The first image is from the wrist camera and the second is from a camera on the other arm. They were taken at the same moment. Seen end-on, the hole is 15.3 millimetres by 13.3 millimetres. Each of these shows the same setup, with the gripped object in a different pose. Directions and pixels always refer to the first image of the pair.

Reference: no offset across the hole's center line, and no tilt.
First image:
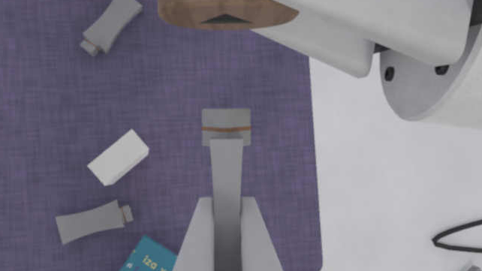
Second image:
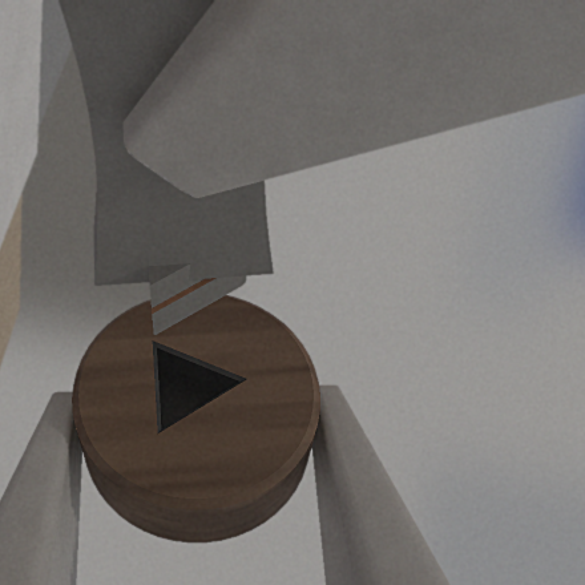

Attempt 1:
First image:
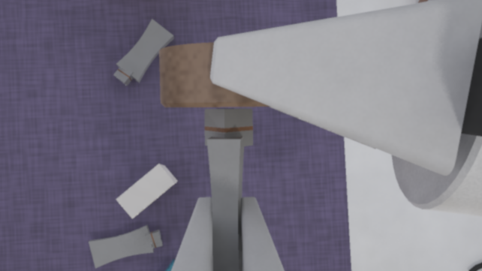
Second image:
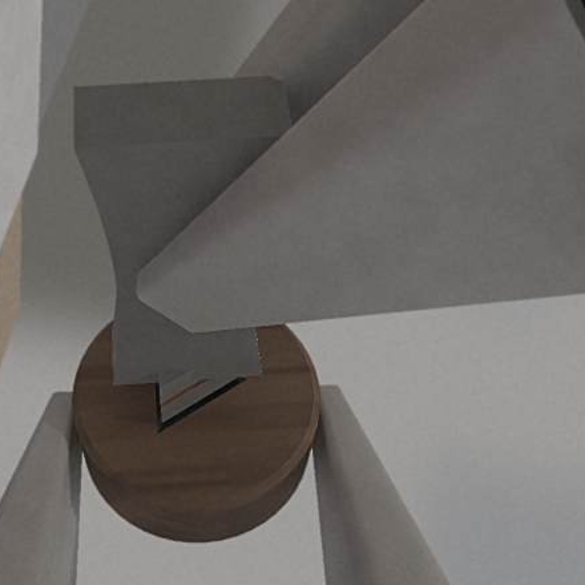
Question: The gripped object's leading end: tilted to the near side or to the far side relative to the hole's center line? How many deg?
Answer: 0°
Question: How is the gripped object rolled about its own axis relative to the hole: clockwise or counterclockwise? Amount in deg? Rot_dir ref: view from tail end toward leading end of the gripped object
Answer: 0°
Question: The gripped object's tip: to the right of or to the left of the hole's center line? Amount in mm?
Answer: 0.0 mm

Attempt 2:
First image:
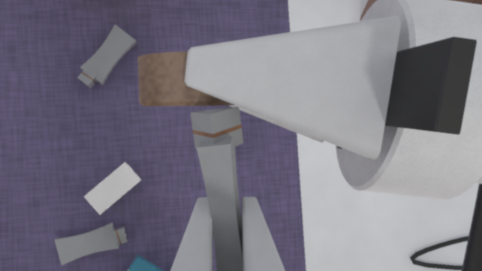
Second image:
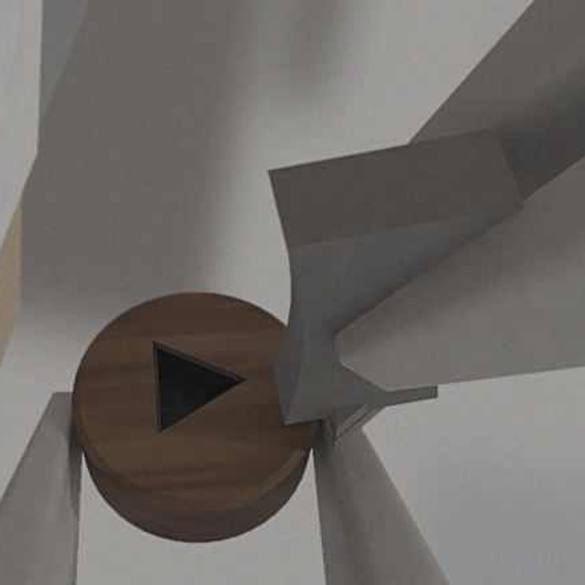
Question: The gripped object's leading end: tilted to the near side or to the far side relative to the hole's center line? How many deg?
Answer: near side, 5°
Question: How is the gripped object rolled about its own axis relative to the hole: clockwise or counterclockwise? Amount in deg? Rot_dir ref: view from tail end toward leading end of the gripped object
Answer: counterclockwise, 4°
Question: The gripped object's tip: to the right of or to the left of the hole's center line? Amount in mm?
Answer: right, 5.2 mm

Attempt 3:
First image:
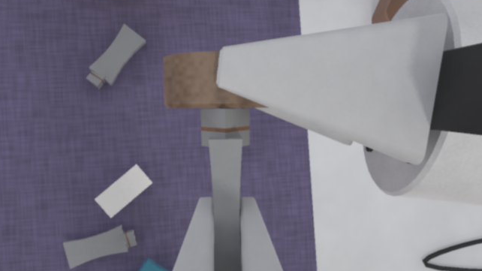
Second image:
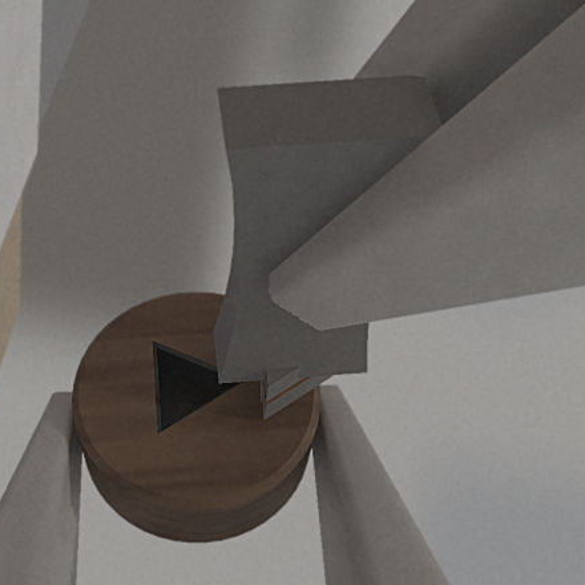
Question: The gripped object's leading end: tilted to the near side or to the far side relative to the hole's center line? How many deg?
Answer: 0°
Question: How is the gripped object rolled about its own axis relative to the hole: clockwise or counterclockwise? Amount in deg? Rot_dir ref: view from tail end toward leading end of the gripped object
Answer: 0°
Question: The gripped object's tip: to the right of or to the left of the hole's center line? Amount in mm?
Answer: right, 0.5 mm

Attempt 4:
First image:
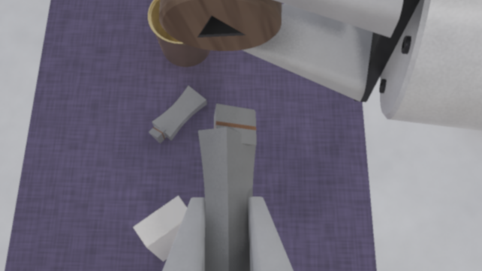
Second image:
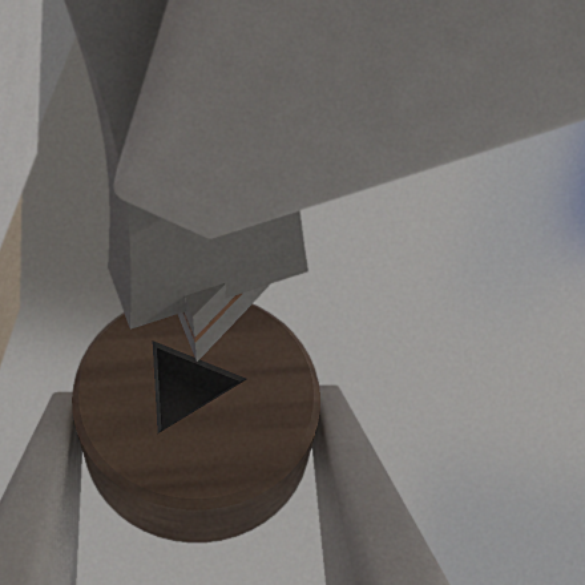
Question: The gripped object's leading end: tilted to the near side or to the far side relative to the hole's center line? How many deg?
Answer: near side, 2°
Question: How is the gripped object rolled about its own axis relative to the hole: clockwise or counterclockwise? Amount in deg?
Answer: counterclockwise, 15°
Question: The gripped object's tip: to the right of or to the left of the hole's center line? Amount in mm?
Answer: right, 4.5 mm
